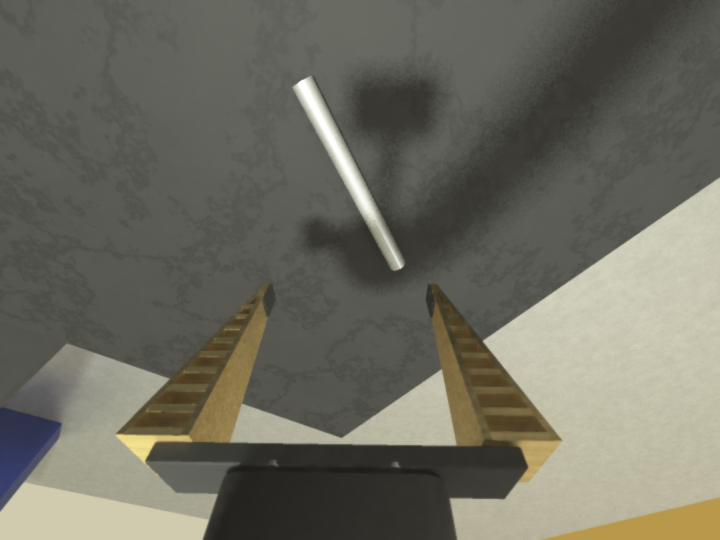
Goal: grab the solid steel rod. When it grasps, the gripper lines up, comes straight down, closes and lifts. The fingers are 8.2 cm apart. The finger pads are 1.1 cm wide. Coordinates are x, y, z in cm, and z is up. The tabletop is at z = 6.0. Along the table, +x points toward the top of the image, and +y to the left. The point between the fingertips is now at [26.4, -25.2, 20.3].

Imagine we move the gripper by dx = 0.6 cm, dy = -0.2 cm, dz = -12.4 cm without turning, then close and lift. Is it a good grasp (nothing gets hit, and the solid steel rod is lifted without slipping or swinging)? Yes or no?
No

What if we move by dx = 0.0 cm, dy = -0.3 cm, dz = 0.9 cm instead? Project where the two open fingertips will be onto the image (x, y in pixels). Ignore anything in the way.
[274, 303] and [434, 303]

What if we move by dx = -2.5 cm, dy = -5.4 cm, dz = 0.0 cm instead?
[372, 325] and [513, 325]

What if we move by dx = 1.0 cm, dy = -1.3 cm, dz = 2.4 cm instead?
[285, 309] and [467, 309]

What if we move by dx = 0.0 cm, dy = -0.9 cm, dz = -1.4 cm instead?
[295, 276] and [438, 275]

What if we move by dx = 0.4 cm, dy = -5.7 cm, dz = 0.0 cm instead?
[379, 287] and [536, 287]

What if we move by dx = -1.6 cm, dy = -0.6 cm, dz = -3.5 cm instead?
[300, 276] and [423, 276]

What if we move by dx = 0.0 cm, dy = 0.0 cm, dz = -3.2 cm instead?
[287, 258] and [418, 258]

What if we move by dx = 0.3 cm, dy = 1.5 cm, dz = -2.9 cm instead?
[261, 255] and [395, 255]
